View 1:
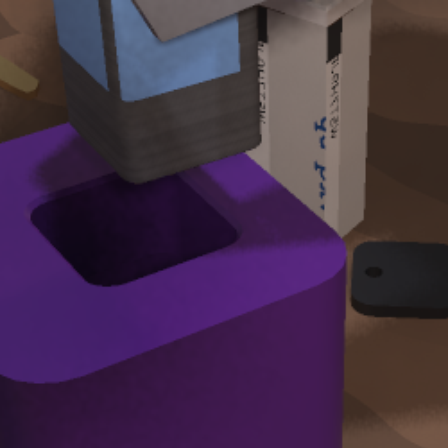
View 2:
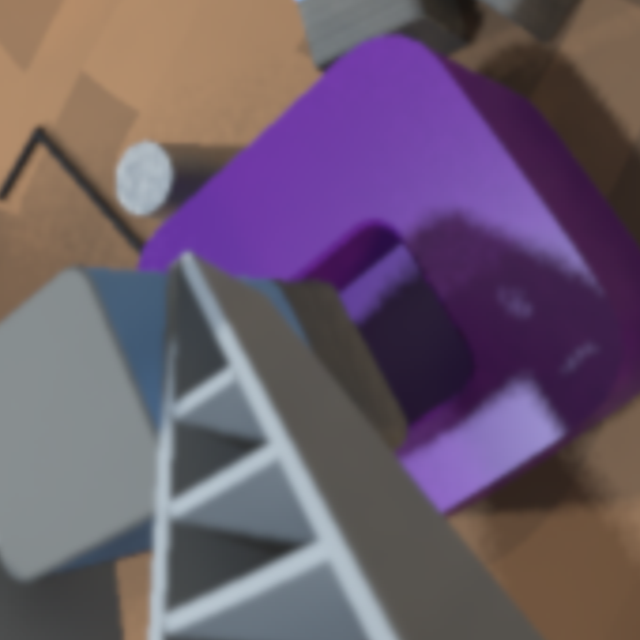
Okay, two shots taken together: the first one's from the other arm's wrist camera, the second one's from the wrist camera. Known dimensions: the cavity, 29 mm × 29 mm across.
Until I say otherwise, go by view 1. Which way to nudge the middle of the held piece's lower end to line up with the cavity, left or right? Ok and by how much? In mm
6.6 mm left
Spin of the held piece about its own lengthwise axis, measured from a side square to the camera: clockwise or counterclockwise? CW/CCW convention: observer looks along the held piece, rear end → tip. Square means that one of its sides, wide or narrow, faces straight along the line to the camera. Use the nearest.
counterclockwise
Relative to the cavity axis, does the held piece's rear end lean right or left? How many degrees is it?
0°
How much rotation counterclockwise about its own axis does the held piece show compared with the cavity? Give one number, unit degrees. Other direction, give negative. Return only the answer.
-2
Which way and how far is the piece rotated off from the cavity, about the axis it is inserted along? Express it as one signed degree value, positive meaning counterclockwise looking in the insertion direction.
-2°
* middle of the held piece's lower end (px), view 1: (164,133)
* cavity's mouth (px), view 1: (133,220)
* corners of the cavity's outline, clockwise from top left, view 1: (19,206), (164,158), (248,235), (97,290)
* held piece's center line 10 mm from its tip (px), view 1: (160,77)
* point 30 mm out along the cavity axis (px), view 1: (117,60)
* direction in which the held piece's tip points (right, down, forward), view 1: [-0.01, 0.71, 0.71]
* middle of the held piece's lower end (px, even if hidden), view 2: (300,400)
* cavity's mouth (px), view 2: (356,346)
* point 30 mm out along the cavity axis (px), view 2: (239,356)
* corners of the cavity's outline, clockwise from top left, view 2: (246,319), (379,210), (481,375), (330,476)
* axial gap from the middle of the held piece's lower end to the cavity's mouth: 16.8 mm
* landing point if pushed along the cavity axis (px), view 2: (359,390)
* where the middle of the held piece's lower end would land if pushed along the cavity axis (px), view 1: (171,219)
